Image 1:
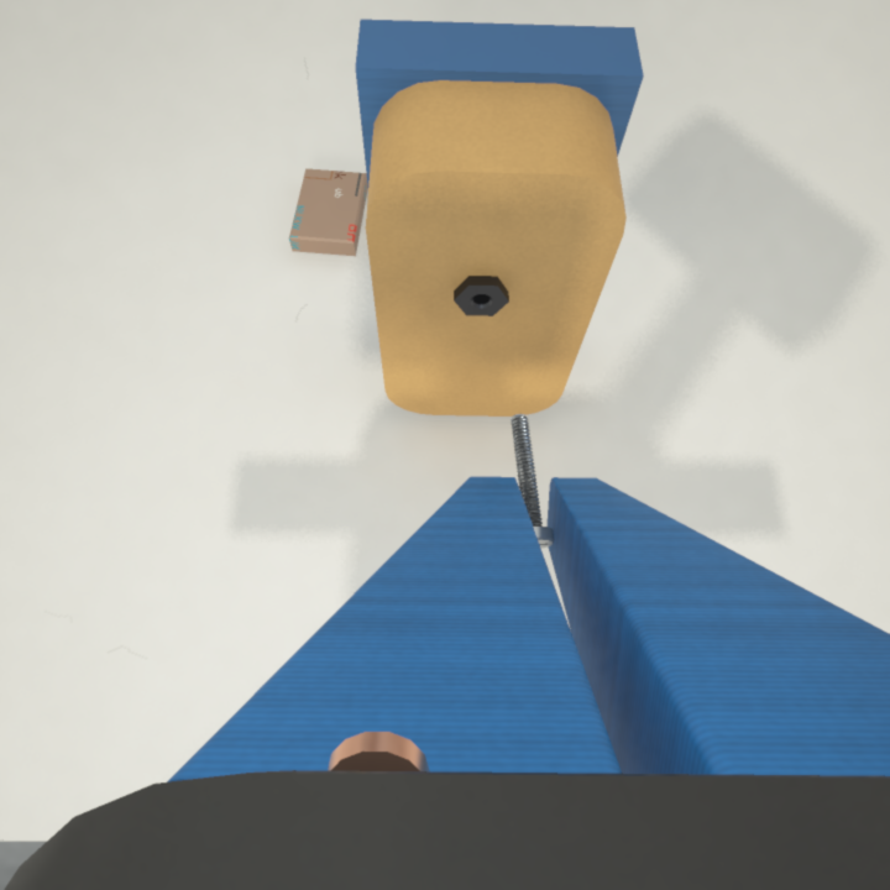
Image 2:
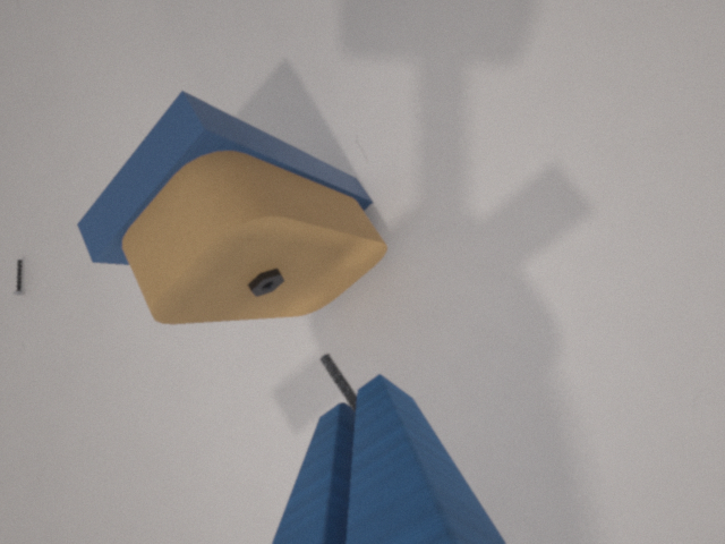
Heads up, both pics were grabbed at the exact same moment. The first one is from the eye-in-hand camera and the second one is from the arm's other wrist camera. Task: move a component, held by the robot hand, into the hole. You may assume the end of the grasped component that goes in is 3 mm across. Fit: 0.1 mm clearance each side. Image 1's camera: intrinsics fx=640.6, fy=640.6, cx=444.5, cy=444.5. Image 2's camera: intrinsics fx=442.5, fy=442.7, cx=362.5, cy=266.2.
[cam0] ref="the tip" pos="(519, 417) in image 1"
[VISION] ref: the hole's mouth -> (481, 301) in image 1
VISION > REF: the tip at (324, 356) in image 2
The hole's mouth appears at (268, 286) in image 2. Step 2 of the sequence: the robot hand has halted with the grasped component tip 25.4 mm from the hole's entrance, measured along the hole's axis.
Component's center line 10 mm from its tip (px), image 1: (526, 473)
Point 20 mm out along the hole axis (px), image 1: (483, 395)
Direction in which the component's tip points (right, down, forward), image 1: [-0.07, -0.90, 0.42]
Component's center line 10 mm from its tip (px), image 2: (347, 390)
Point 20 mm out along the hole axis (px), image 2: (303, 349)
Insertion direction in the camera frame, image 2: [-0.52, -0.79, 0.33]
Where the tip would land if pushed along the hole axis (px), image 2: (276, 272)
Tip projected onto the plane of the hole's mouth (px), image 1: (513, 293)

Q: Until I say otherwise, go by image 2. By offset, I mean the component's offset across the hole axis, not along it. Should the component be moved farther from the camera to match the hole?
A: Yes

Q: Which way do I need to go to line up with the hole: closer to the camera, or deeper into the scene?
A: Deeper into the scene.

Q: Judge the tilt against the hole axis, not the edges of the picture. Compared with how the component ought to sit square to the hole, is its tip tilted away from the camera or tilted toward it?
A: Away from the camera

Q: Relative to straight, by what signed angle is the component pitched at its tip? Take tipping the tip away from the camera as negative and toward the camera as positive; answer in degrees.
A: -2°

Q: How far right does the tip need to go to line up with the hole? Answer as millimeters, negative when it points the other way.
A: -3.5

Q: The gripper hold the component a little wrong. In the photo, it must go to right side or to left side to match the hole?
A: Left side

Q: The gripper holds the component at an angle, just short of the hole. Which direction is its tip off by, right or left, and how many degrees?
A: Left, 4 degrees
